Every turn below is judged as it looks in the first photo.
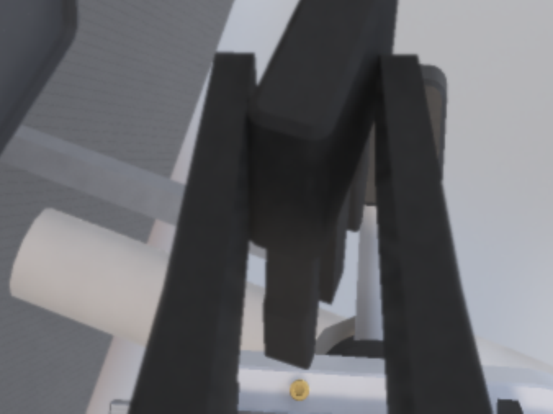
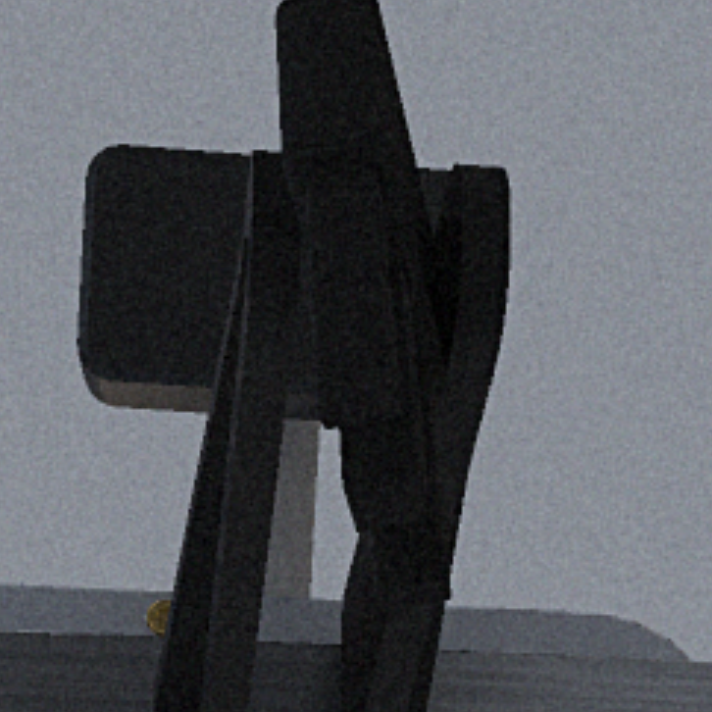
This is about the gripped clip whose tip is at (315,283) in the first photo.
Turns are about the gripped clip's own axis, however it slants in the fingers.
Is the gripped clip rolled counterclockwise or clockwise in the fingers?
Clockwise
